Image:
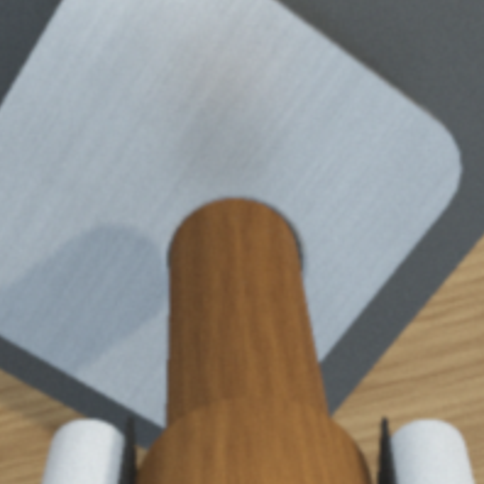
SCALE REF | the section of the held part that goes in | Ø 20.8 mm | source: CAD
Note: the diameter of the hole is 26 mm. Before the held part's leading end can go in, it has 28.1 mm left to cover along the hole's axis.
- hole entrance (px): [234, 266]
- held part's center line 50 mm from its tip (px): [246, 416]
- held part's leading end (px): [233, 259]
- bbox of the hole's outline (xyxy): [165, 199, 303, 328]
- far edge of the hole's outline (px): [239, 328]
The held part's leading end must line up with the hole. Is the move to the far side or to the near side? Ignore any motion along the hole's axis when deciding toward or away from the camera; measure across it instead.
far side
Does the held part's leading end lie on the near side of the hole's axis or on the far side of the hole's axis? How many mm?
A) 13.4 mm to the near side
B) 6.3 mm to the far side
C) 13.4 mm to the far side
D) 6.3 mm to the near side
A
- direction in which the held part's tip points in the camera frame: [-0.05, -0.56, 0.82]
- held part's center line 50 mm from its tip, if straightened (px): [246, 416]
